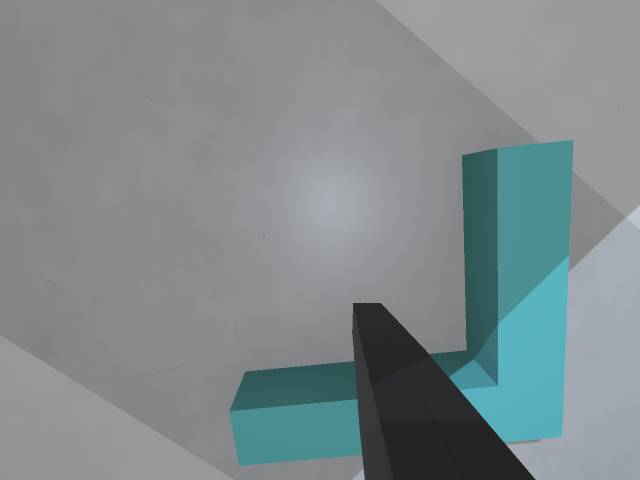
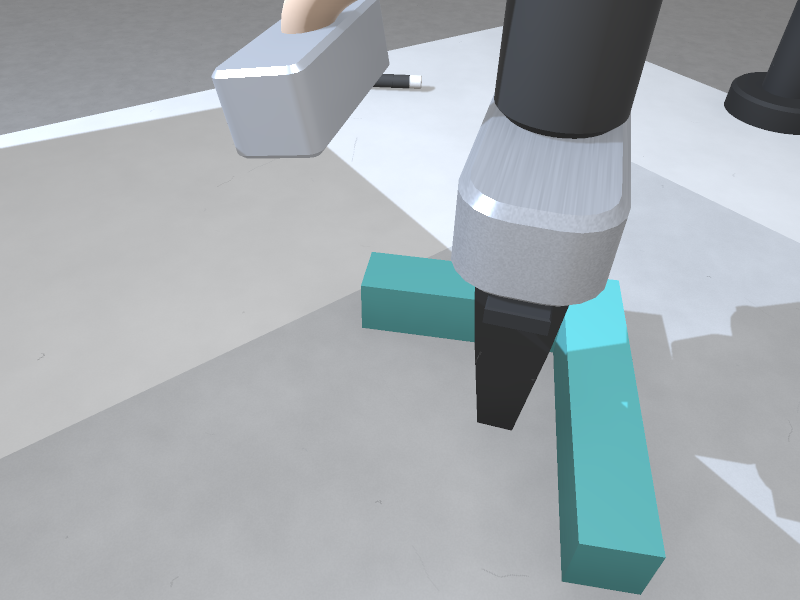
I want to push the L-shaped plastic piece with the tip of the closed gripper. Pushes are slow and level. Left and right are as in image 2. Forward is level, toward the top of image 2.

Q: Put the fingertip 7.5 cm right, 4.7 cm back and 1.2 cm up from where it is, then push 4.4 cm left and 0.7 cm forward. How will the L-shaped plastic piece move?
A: It slides, and turns clockwise by about 15° (seen from above).
